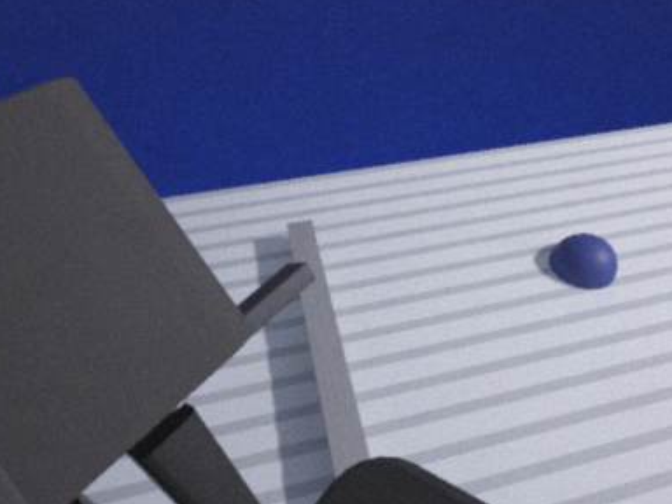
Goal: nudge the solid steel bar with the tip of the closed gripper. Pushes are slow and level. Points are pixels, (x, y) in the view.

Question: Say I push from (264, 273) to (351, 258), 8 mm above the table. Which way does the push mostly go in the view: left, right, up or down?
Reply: right

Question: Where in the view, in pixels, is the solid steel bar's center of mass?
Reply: (323, 337)

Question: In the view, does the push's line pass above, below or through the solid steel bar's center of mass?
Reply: Above it

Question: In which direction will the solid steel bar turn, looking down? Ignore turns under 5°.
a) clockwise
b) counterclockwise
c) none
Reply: a
